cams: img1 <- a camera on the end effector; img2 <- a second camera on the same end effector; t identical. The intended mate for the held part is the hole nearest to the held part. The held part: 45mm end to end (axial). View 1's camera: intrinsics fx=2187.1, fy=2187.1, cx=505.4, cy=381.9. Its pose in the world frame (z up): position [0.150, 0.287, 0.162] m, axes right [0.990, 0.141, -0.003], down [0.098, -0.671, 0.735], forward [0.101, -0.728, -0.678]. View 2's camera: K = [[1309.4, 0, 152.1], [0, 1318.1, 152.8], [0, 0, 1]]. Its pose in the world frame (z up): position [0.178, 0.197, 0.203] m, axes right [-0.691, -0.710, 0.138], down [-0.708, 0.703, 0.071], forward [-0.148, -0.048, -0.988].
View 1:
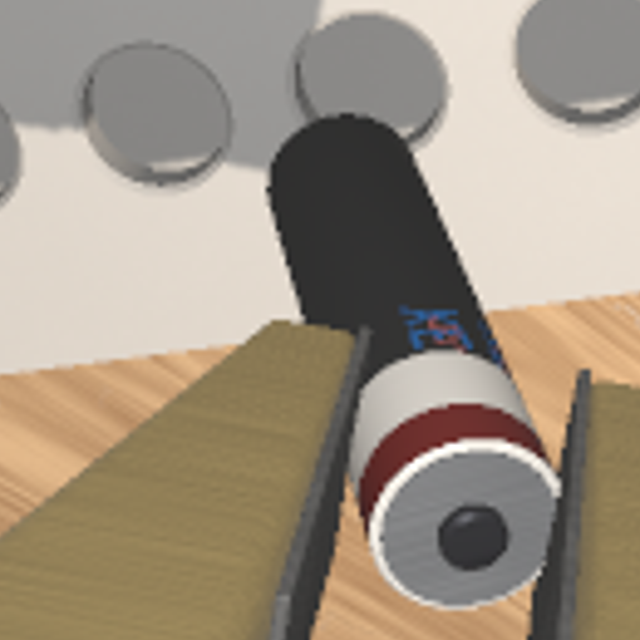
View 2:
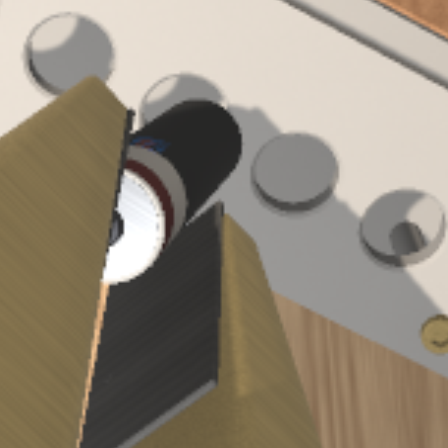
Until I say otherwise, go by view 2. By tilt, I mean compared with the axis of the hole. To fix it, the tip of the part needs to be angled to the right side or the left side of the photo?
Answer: It needs to be angled to the left side.

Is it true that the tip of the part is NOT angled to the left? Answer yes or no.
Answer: yes

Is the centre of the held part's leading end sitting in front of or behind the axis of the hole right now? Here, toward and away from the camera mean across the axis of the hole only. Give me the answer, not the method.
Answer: In front

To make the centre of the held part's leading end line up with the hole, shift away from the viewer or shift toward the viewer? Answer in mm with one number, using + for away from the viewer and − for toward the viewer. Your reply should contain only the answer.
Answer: 1.6

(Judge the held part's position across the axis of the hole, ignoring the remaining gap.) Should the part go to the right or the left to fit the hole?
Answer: It should go to the left.

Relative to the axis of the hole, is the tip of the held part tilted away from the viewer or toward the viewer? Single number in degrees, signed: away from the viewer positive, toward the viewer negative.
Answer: 12

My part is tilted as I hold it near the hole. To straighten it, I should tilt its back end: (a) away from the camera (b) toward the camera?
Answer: a
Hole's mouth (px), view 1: [367, 88]
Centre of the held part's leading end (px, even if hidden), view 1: [342, 182]
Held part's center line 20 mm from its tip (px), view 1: [391, 316]
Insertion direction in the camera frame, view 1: [0.07, -0.46, 0.88]
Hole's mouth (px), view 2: [185, 118]
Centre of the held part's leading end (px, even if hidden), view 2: [199, 142]
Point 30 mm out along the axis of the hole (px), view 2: [185, 217]
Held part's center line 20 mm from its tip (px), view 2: [163, 173]
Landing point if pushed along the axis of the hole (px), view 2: [198, 106]
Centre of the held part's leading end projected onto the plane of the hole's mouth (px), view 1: [364, 118]
